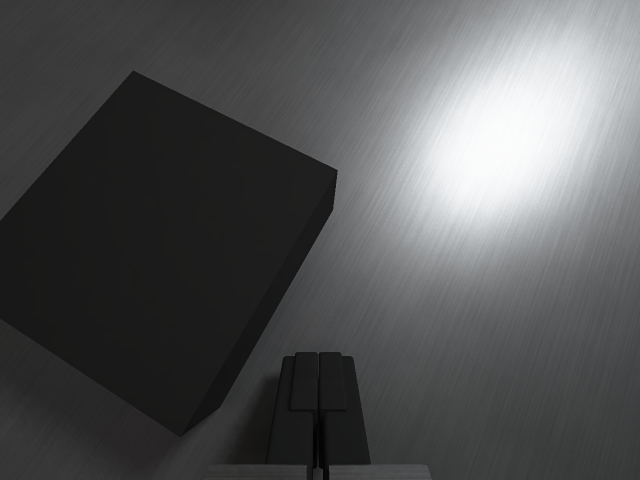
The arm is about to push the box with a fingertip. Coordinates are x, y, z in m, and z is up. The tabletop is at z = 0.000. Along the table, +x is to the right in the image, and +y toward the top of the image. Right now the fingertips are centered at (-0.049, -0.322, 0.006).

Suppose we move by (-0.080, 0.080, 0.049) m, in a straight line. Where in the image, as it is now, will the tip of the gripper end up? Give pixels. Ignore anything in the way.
(19, 81)

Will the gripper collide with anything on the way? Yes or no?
Yes

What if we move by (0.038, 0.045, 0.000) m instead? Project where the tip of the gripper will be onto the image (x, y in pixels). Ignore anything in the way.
(415, 251)

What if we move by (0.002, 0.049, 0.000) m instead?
(322, 242)

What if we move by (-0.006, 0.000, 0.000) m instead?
(302, 378)

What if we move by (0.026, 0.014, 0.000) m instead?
(391, 336)

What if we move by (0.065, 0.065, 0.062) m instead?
(616, 91)
